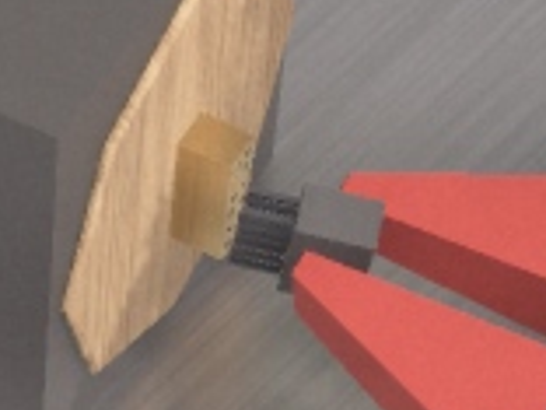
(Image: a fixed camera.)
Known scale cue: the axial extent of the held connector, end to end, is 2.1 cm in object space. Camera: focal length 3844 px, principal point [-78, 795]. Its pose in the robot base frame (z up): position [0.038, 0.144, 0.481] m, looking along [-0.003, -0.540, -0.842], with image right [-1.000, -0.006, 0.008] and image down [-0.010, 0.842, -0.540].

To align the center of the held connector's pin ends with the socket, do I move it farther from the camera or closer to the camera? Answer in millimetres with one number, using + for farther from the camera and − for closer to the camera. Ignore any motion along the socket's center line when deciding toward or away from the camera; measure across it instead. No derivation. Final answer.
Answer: 6.2

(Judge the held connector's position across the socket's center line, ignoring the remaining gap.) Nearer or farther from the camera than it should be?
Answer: nearer

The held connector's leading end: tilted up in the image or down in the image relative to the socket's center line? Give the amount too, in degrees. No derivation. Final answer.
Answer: down, 11 degrees

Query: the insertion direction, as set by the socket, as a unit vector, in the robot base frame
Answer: [0.86, -0.50, 0.00]

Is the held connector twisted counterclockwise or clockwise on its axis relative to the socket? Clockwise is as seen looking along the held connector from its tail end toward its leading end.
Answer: counterclockwise

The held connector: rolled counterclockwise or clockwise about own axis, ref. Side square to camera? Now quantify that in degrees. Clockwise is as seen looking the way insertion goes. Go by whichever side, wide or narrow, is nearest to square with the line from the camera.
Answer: clockwise, 25 degrees

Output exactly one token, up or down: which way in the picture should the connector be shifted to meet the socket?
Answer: up

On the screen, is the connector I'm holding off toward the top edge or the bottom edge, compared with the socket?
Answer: bottom

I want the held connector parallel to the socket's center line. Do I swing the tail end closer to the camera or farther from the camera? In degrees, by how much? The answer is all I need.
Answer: closer, 15 degrees

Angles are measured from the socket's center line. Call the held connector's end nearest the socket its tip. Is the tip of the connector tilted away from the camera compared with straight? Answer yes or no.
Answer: no
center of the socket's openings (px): [237, 198]
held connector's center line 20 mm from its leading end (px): [366, 255]
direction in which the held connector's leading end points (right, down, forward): [-0.97, -0.23, 0.04]
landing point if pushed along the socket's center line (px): [217, 216]
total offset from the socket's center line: 7.2 mm
